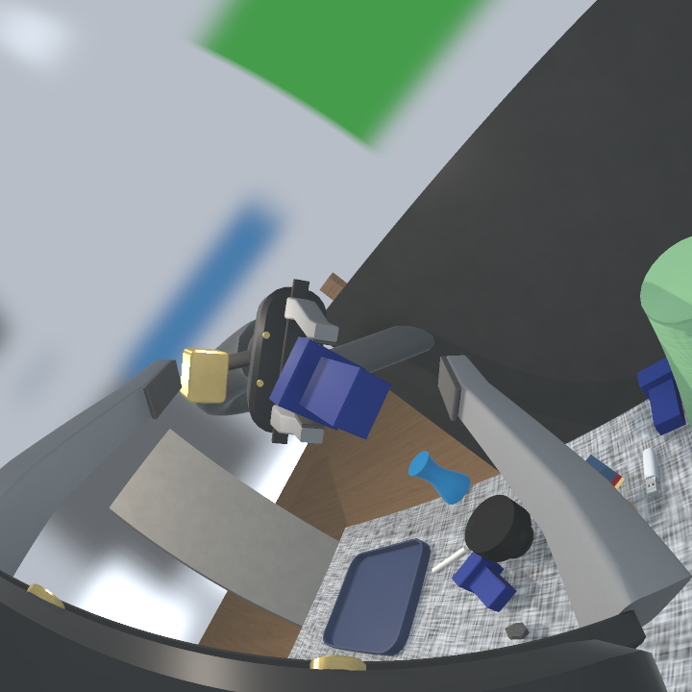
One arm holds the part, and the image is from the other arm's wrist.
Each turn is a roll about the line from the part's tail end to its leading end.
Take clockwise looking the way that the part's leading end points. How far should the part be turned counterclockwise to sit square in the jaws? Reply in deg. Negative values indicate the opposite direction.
-19
